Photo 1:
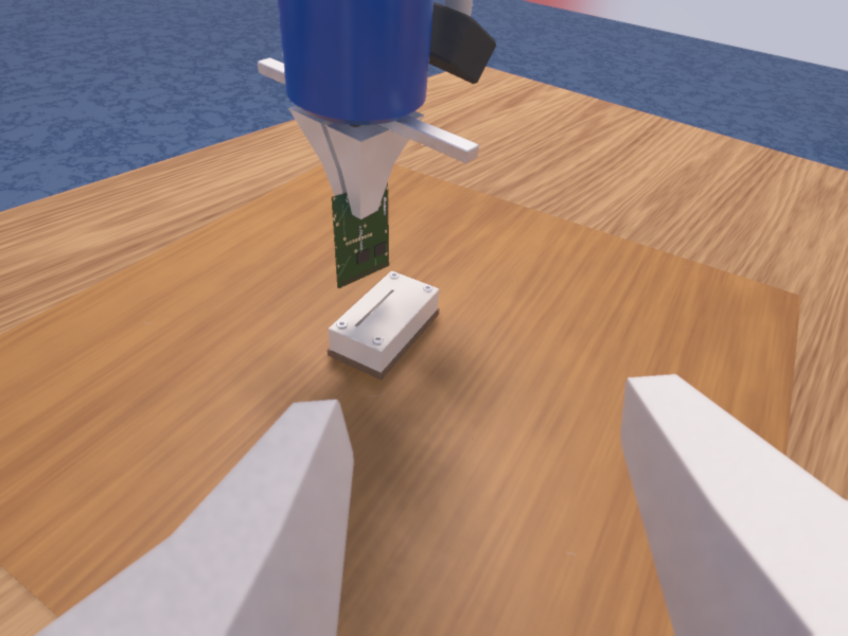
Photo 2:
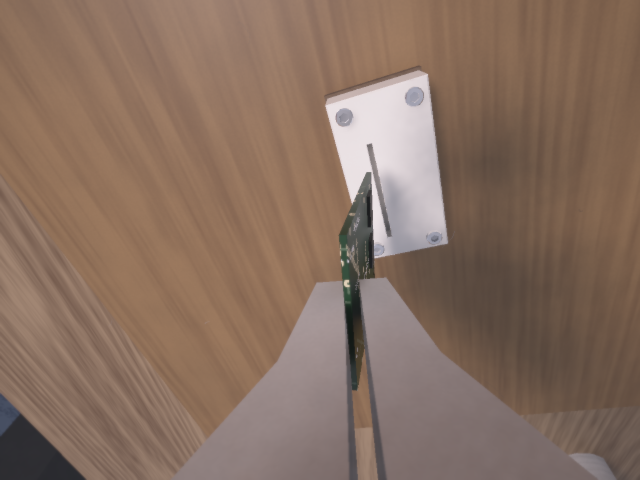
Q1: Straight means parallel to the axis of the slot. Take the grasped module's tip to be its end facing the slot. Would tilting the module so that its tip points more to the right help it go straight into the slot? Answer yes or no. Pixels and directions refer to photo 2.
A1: no
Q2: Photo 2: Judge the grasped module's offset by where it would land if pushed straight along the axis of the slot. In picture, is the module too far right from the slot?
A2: No
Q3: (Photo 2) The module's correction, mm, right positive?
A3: 5.7 mm
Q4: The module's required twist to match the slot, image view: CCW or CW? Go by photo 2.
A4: CCW
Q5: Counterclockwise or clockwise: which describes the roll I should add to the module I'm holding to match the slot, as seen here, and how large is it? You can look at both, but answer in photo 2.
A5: Counterclockwise, 10°.
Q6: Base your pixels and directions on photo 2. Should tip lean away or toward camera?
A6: toward
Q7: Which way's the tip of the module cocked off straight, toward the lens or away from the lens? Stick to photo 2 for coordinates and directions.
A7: Away
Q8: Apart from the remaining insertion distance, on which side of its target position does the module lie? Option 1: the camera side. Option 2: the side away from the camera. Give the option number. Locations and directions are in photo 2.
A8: 2
